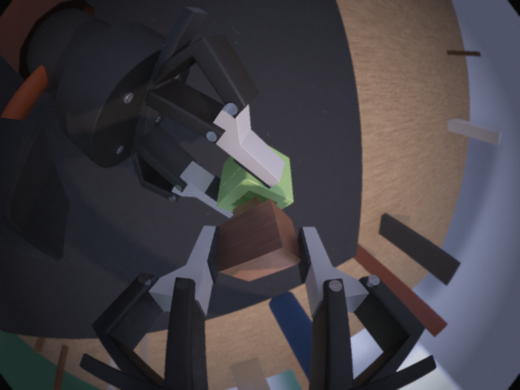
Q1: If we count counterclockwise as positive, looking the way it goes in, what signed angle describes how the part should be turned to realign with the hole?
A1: 22°

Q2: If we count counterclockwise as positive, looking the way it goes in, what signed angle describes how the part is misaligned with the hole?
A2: -22°

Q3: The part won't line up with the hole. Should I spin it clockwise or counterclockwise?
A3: Spin it 22° counterclockwise.

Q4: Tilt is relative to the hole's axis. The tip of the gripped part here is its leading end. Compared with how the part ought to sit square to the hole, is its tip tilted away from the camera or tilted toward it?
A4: Away from the camera

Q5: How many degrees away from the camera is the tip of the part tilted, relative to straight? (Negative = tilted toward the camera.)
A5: 8°

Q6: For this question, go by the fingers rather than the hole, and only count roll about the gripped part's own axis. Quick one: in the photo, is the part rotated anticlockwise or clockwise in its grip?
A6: It's rotated anticlockwise in its grip.

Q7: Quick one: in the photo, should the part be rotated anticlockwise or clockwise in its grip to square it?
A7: It should be rotated clockwise in its grip.

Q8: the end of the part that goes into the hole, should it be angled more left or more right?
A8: right
